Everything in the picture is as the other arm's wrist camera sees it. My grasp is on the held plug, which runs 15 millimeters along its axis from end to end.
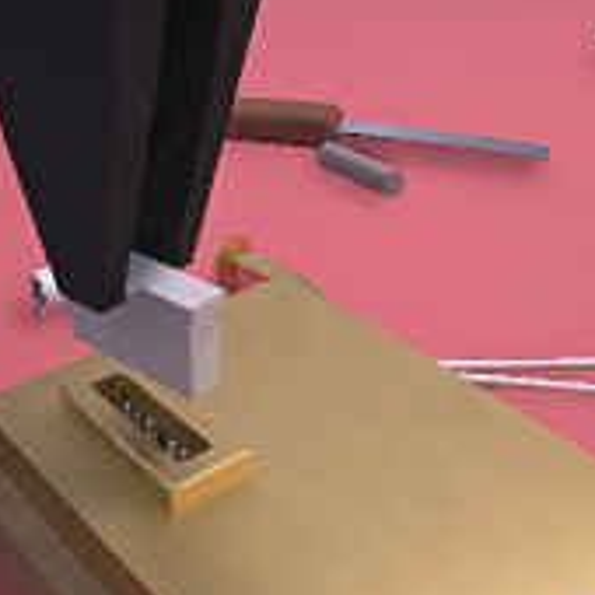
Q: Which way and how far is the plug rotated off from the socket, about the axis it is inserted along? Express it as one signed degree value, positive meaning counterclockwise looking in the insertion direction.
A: +12.0°
